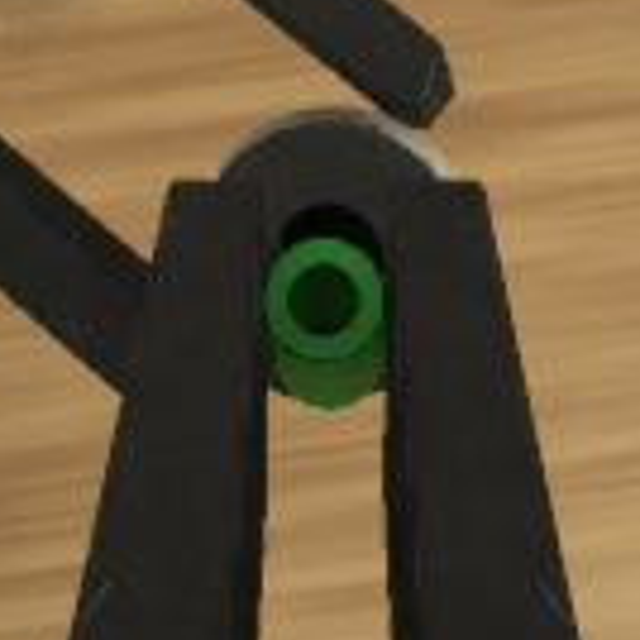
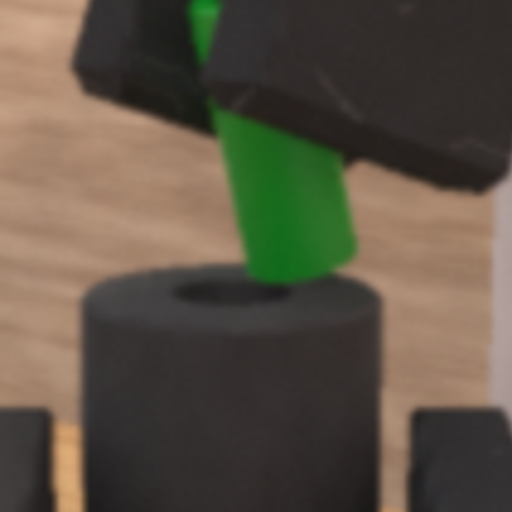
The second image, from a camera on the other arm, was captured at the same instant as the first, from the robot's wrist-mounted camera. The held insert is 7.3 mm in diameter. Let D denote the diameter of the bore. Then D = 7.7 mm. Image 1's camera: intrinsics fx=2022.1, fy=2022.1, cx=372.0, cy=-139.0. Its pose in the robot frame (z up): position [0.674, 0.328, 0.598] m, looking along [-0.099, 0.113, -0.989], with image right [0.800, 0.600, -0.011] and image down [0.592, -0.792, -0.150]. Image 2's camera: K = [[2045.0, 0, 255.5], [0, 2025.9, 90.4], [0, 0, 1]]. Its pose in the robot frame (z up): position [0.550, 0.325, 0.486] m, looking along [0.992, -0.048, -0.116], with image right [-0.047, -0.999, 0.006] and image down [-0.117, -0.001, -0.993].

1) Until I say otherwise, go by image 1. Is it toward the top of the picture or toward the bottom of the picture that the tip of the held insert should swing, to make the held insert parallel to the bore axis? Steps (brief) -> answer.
Tip at [330, 354]
10 mm back along its center line: [326, 325]
If it were straight, that would be at [325, 368]
The difference has a component of 42.2 px toward the top of the picture
At about 16.58 px/mm, that's 42.2 / 16.58 = 2.5 mm
Its rear end leans asin(2.5 / 10) = 14° that way, so its tip points toward the bottom of the picture
Answer: Up

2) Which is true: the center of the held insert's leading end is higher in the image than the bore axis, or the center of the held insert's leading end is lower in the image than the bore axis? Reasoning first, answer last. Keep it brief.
Tip at [330, 354], bore at [327, 260]
Gap along the axis ≈ 1.3 mm
Pushed straight in, it lands at [330, 352]
Its miss has a component of 91.8 px toward the bottom of the picture
Scale that way ≈ 15.16 px/mm
Offset = 91.8 / 15.16 = 6.1 mm
Answer: Lower
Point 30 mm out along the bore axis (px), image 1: [311, 284]
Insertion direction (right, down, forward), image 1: [0.01, 0.15, 0.99]
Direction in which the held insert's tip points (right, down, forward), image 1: [0.00, 0.40, 0.92]
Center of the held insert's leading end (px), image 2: [303, 259]
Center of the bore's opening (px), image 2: [231, 292]
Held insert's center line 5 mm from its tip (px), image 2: [287, 186]
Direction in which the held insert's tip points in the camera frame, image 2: [0.20, 0.94, 0.27]
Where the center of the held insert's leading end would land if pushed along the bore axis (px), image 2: [303, 278]

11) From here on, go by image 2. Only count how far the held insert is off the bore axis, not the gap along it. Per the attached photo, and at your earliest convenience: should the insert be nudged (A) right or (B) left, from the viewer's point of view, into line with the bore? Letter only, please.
B

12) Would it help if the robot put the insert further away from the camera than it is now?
No

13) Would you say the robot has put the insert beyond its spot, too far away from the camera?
Yes
